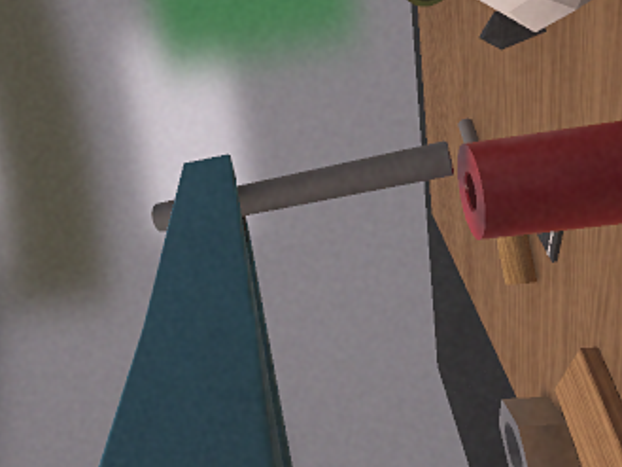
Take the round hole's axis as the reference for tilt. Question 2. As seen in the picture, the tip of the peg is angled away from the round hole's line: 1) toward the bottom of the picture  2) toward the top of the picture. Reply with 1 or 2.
2
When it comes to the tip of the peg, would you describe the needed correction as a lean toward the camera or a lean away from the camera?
Away
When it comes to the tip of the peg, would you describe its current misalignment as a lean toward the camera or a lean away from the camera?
Toward
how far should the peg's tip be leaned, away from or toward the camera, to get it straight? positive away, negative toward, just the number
+9.5°
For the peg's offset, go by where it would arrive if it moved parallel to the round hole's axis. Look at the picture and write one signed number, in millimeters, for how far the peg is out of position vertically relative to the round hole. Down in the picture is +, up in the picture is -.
-8.0 mm
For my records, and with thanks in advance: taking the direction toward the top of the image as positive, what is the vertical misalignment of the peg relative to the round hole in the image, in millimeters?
+8.0 mm
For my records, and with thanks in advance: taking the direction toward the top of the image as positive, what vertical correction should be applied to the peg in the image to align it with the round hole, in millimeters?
-8.0 mm
